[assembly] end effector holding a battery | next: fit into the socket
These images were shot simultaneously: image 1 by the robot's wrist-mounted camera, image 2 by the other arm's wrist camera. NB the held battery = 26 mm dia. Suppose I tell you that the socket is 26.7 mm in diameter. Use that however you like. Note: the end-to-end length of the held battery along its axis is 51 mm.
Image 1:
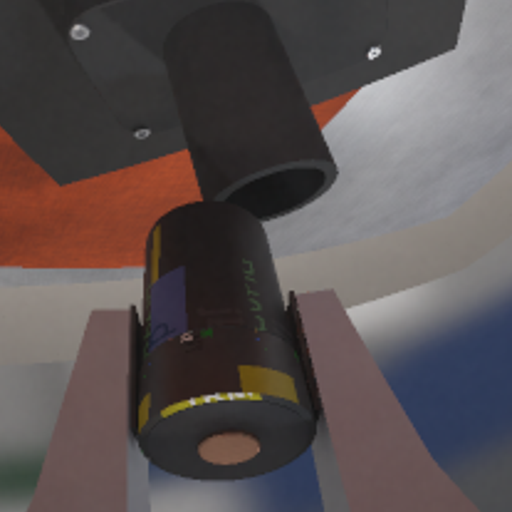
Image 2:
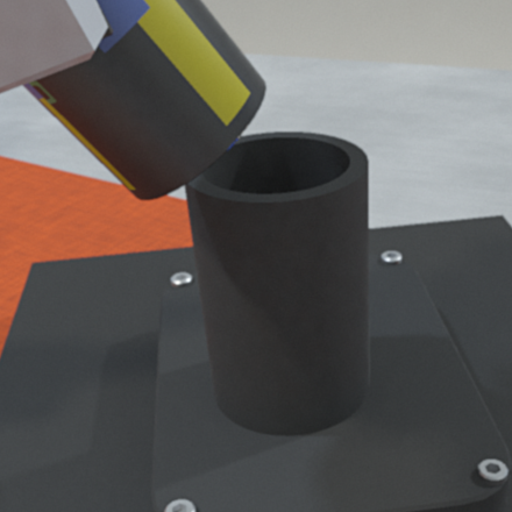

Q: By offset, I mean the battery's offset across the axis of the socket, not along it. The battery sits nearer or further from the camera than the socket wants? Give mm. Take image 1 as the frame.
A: Nearer, 11.5 mm.
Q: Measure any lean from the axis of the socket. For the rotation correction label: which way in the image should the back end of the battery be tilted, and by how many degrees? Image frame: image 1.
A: Right, 4°
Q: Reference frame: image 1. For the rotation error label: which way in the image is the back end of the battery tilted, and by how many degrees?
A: Left, 4°
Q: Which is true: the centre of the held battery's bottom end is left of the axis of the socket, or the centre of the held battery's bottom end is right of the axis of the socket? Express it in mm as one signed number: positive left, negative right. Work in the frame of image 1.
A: 17.9
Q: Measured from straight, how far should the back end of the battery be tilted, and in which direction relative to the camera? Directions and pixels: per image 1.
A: 34°, away from the camera
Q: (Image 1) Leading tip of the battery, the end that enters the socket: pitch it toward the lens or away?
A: Toward the lens
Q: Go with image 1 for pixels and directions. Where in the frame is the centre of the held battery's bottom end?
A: (207, 248)
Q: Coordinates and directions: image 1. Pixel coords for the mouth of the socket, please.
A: (273, 195)
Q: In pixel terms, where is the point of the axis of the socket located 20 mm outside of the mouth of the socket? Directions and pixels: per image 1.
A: (301, 270)
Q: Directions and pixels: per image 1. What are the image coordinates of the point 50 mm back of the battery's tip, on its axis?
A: (228, 443)
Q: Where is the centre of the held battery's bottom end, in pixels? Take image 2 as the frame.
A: (199, 138)
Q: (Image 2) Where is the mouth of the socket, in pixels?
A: (275, 163)
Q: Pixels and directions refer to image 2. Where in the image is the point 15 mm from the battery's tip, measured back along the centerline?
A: (128, 59)
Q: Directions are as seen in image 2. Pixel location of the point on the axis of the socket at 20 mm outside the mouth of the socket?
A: (267, 47)
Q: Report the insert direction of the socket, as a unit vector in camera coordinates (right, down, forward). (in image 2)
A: [0.04, 0.83, 0.55]
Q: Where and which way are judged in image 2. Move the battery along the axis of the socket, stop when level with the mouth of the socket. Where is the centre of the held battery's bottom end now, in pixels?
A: (208, 210)
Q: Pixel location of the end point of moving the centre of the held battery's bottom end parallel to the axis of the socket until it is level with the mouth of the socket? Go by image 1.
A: (193, 200)
